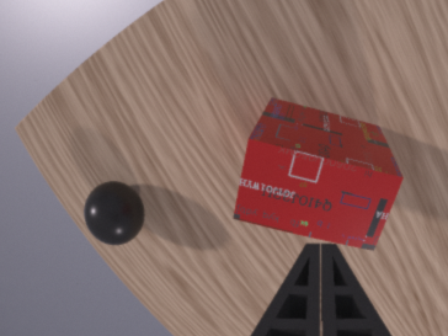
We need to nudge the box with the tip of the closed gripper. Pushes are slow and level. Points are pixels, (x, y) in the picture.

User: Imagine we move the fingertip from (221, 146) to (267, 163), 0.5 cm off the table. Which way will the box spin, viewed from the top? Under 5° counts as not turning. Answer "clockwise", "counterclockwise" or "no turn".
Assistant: counterclockwise
